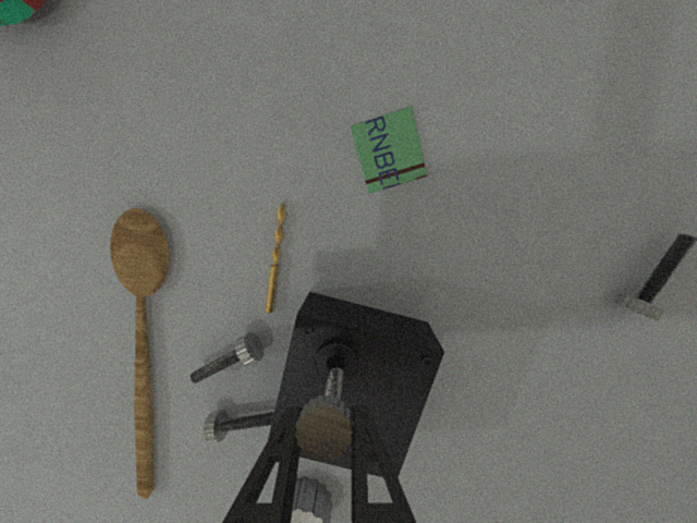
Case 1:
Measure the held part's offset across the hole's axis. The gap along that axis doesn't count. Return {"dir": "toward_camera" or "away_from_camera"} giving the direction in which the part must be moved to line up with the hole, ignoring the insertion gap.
{"dir": "toward_camera"}
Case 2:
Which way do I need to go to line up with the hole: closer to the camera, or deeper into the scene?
Closer to the camera.
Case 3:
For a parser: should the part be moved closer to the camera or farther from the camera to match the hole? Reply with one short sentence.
It should be moved closer to the camera.
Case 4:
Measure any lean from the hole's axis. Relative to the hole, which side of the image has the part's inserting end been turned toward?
Right
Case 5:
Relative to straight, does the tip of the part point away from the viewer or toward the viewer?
away
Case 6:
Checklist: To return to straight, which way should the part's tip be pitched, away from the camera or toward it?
The tip should be pitched 12° toward the camera.
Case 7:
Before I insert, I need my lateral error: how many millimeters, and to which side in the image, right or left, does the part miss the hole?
1.0 mm, right
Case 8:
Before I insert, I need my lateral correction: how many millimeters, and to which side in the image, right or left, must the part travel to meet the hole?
1.0 mm, left
